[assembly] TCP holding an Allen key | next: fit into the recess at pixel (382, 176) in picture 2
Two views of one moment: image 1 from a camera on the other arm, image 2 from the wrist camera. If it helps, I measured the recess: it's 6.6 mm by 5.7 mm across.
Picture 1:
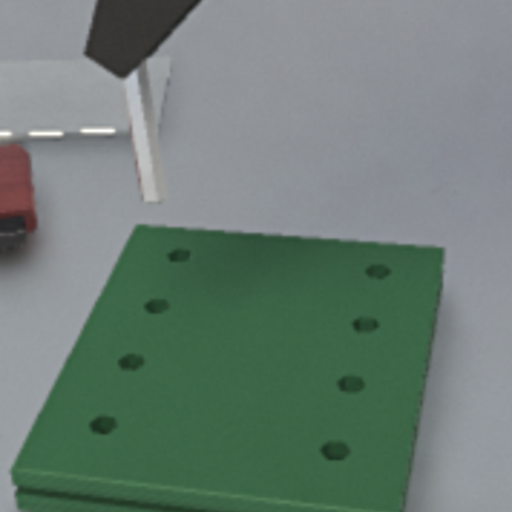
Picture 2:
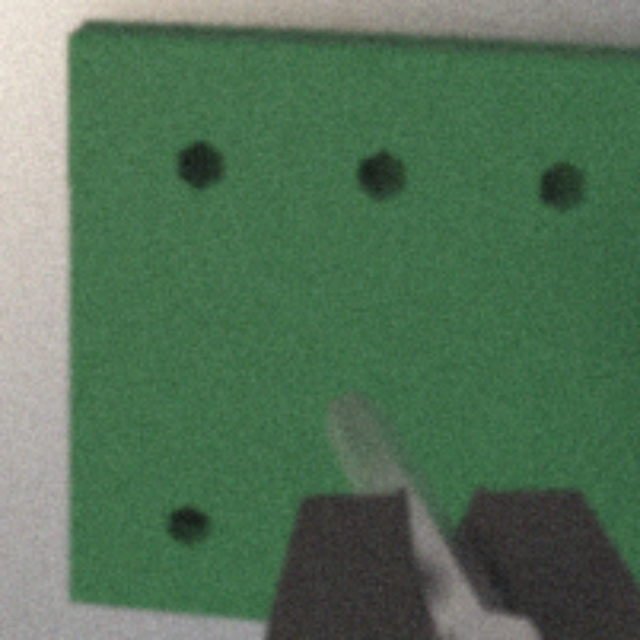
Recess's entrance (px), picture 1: [131, 362]
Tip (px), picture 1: [154, 200]
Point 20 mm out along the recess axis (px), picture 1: [123, 289]
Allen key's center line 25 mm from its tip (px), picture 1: [135, 81]
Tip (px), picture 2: [352, 416]
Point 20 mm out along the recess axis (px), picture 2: [383, 229]
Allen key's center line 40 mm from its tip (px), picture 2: [457, 613]
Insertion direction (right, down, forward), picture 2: [0.21, -0.26, 0.94]
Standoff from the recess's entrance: 44.9 mm
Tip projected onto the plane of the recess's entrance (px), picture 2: [360, 254]
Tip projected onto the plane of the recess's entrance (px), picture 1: [171, 372]
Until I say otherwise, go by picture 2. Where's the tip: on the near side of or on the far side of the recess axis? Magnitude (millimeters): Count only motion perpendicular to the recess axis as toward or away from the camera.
Far side, 9.9 mm
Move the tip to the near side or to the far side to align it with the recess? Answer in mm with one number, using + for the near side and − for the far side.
9.9
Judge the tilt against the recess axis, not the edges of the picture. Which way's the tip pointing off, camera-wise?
Away from the camera.
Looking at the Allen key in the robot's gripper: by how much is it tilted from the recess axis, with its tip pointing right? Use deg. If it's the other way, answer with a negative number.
-11
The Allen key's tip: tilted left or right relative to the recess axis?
Left
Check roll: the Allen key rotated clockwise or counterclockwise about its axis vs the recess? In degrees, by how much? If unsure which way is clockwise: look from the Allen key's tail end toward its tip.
0 degrees
